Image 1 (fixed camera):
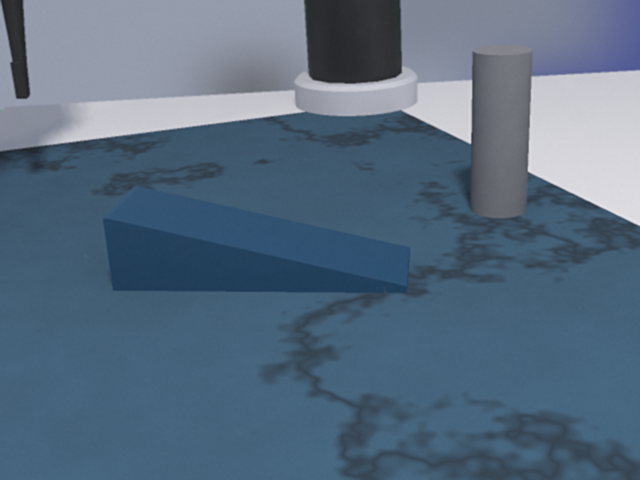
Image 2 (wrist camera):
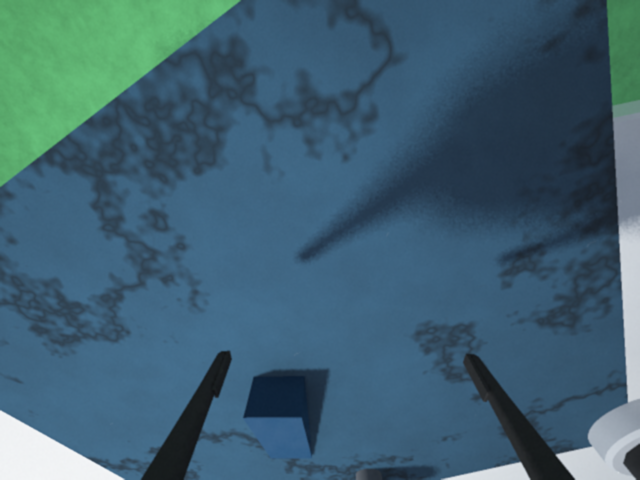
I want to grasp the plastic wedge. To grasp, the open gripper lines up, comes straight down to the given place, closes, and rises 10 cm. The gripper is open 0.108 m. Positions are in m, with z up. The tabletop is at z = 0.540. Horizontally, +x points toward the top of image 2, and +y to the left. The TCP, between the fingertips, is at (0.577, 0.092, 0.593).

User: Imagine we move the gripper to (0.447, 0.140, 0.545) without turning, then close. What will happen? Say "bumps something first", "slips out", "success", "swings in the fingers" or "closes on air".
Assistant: success

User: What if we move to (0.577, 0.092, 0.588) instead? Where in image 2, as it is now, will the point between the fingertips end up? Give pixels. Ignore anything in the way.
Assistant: (346, 347)

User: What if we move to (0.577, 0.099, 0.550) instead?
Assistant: (329, 296)

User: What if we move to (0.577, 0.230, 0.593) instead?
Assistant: (52, 352)

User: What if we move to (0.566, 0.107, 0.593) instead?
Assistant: (314, 371)

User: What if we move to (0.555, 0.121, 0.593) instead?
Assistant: (287, 384)

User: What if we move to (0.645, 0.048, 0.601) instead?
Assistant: (497, 232)
